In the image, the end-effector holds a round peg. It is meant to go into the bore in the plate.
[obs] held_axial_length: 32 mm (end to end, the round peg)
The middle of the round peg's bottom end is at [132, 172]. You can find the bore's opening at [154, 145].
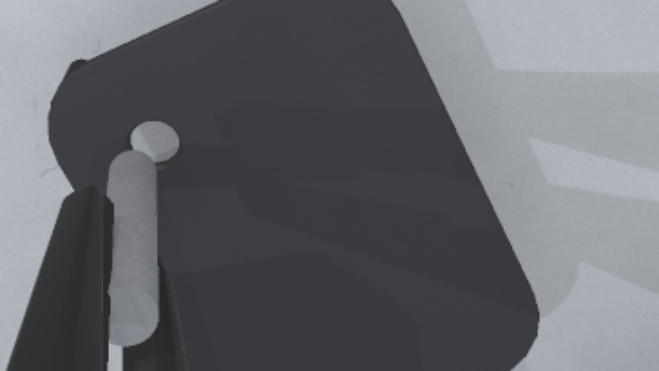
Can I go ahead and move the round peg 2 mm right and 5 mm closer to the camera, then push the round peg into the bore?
Not yet. Swing the round peg's back end 5.8 deg left and 6.8 deg farther from the camera, pivoting on its tip. Then make that move, and guide it straight in.
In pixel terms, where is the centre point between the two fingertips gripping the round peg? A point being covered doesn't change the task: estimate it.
[119, 233]
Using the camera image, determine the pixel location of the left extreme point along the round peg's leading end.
[109, 168]
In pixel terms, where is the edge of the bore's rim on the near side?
[159, 123]
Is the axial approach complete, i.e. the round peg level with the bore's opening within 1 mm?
yes
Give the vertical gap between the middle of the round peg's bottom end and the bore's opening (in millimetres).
1
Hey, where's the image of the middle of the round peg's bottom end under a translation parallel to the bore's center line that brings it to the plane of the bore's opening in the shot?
[133, 169]
